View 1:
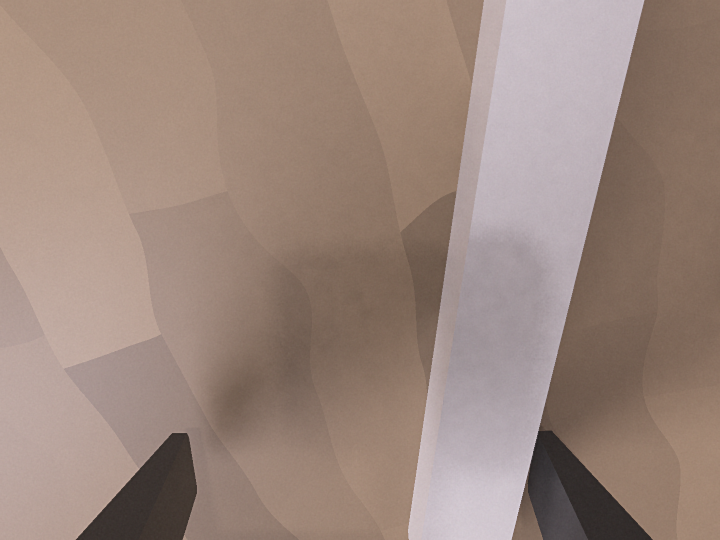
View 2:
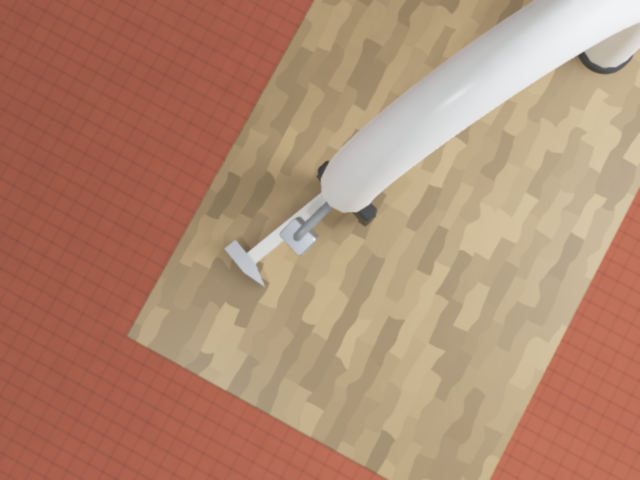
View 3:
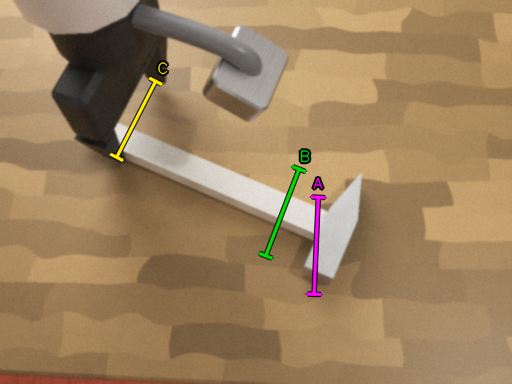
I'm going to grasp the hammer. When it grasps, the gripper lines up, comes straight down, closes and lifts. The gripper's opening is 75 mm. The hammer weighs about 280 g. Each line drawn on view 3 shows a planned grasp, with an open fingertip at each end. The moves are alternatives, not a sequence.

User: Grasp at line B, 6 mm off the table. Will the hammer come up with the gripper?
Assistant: Yes.

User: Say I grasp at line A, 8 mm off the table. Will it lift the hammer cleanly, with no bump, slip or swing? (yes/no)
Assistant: yes
